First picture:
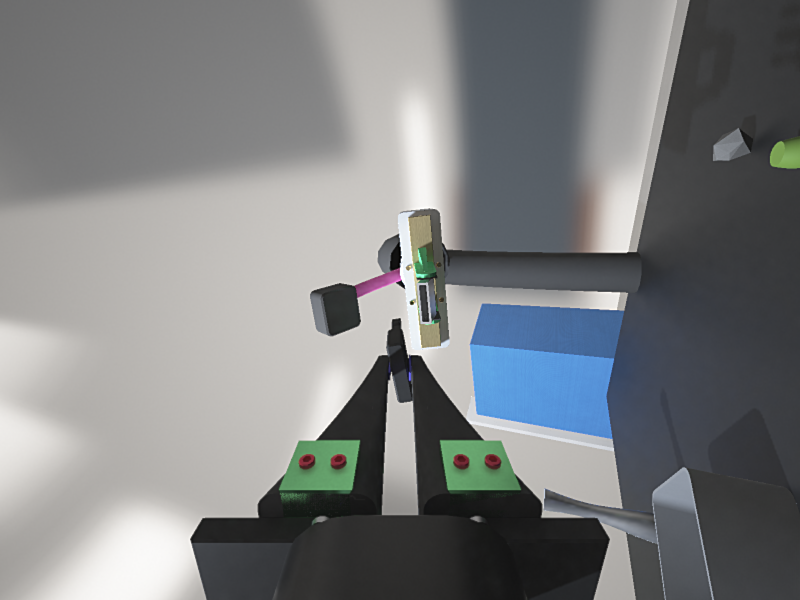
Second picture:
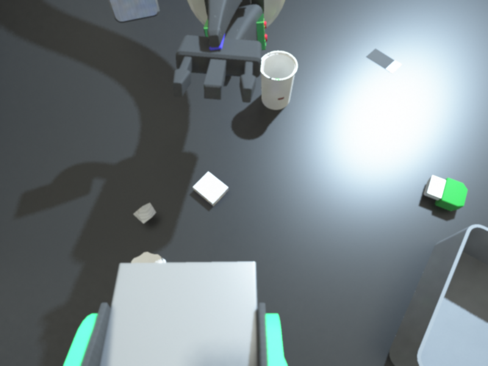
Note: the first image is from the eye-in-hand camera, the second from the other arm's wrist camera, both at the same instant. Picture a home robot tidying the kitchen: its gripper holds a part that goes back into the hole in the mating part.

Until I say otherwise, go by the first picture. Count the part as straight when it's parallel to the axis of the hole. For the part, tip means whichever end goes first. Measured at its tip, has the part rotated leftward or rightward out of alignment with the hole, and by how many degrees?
Leftward, 15°
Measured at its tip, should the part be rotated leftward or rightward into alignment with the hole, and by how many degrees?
Rightward, 15°
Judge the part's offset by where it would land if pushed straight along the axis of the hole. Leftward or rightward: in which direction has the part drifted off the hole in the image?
Leftward
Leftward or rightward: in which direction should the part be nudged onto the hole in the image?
Rightward
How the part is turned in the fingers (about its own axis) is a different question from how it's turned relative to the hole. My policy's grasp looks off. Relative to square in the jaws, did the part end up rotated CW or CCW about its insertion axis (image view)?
CCW
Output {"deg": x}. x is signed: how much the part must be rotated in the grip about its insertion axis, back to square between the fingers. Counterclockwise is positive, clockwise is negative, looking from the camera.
{"deg": -10}
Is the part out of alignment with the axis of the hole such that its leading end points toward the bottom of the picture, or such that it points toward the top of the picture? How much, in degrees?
1° up
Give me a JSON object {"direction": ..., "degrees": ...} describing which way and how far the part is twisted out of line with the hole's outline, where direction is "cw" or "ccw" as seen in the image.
{"direction": "ccw", "degrees": 4}
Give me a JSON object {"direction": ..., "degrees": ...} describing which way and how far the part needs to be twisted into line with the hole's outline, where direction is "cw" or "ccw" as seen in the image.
{"direction": "cw", "degrees": 4}
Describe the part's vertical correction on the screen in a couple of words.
Move it up
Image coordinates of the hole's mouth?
(424,303)
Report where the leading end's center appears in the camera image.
(400,338)
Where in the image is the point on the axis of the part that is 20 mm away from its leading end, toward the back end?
(400,354)
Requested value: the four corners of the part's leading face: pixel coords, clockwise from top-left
(391,319), (400,317), (408,357), (399,358)
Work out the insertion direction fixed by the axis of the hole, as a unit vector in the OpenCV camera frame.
[0.26, -0.28, 0.92]
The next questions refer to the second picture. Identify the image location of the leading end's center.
(212,92)
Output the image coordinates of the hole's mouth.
(189,268)
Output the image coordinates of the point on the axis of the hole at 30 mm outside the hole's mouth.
(197,170)
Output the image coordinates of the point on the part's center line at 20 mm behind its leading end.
(217,68)
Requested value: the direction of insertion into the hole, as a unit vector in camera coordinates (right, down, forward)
[0.01, 0.84, -0.54]
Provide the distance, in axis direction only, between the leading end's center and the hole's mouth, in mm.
59.3
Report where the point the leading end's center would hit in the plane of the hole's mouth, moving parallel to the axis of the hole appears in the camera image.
(202,263)
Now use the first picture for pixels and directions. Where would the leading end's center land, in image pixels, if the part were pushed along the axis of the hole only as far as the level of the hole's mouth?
(420,308)
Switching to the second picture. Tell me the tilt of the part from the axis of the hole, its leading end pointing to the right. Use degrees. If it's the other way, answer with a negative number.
-5
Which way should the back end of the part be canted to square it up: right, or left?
It should be canted left.
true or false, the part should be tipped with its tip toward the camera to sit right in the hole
false
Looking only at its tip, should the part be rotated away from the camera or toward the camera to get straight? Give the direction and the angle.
Away from the camera, 14°
